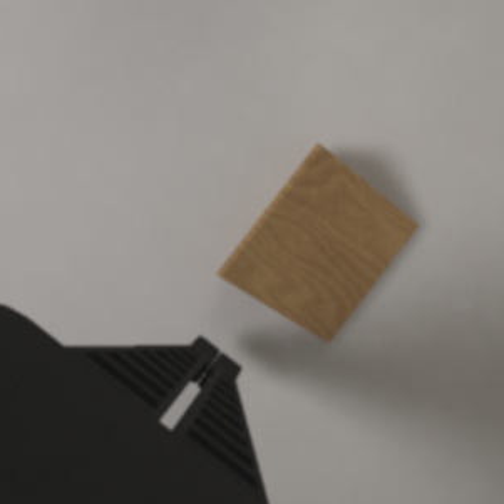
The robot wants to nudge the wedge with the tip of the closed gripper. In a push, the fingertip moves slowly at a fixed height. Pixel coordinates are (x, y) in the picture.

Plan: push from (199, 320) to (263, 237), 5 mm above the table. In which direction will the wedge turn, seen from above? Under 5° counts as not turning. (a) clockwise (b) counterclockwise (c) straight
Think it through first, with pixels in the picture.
In the picture, it goes mostly up.
The center of mass is at (310, 236).
The push's line passes left of the center of mass.
Pushing up, left of the center of mass, turns it clockwise.
Answer: a
